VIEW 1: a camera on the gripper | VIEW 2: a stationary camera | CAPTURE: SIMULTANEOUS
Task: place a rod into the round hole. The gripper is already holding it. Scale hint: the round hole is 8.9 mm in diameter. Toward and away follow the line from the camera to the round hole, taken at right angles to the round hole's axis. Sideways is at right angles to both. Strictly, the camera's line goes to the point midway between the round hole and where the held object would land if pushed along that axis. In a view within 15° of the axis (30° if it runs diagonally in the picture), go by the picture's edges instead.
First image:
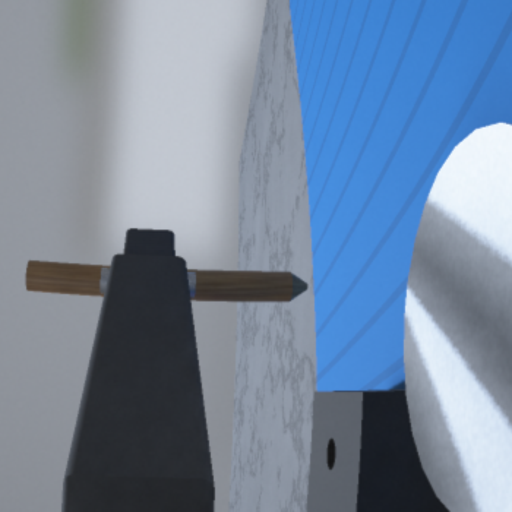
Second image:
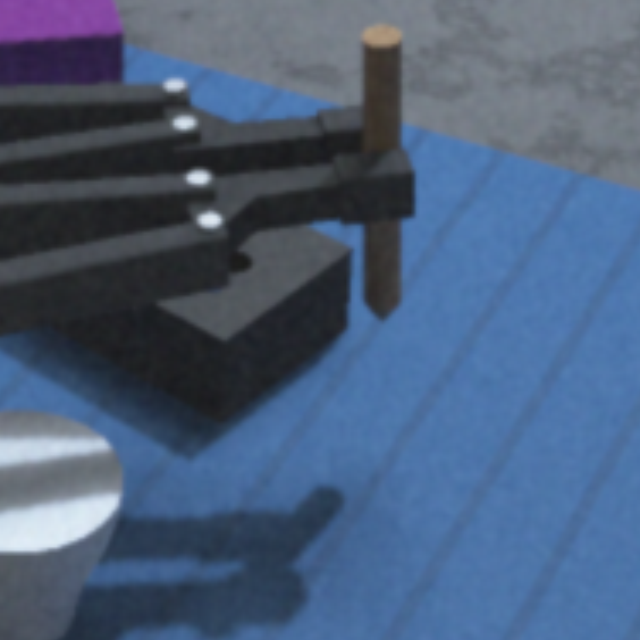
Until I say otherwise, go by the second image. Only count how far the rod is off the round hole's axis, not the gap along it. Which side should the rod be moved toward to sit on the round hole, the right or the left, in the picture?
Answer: left

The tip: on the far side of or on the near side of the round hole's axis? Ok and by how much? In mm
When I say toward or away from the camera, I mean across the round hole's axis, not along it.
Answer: Near side, 29.8 mm

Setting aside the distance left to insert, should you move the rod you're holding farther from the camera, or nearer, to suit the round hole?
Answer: Farther

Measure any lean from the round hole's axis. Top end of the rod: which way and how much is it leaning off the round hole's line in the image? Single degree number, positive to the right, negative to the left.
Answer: -3.5°

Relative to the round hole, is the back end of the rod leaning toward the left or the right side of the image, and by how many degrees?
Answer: Toward the left side, 3.5 degrees
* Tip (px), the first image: [306, 286]
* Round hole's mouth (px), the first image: [331, 454]
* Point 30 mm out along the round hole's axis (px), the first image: [216, 453]
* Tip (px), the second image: [382, 318]
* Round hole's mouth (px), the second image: [234, 261]
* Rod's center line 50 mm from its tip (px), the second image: [382, 127]
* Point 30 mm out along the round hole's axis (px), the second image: [238, 153]
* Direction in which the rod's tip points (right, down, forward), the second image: [0.06, 0.87, 0.50]
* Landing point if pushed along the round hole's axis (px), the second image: [379, 352]
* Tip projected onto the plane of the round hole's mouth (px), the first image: [340, 287]

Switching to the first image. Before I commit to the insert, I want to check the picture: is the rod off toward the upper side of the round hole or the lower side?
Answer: It's off toward the upper side in the picture.

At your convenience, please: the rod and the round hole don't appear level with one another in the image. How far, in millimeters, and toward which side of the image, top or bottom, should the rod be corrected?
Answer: Toward the bottom, 44.9 mm
